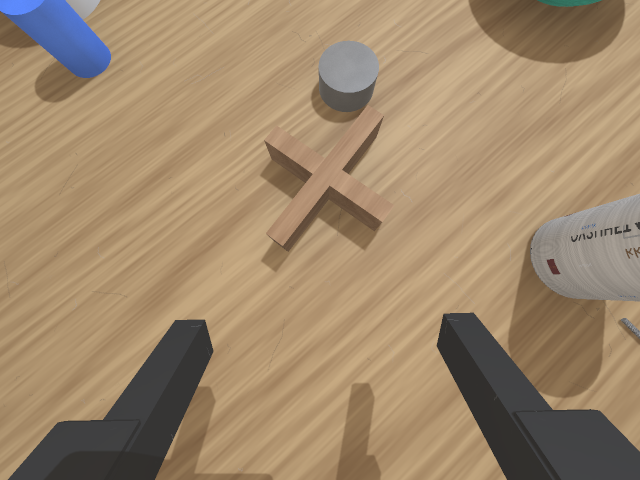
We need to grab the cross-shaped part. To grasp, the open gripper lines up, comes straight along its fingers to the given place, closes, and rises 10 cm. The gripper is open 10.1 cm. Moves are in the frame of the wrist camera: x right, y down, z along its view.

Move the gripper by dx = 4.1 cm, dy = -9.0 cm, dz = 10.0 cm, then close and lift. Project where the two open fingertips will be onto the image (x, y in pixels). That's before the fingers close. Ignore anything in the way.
[311, 182] and [433, 178]

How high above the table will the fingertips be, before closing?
1.3 cm

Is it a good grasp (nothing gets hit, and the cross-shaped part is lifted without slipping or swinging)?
No

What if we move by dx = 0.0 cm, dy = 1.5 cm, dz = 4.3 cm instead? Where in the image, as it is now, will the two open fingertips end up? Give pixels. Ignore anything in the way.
[240, 332] and [405, 328]

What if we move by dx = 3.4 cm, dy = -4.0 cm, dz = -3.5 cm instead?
[272, 245] and [599, 236]

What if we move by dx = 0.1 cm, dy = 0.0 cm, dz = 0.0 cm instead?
[212, 333] and [439, 327]
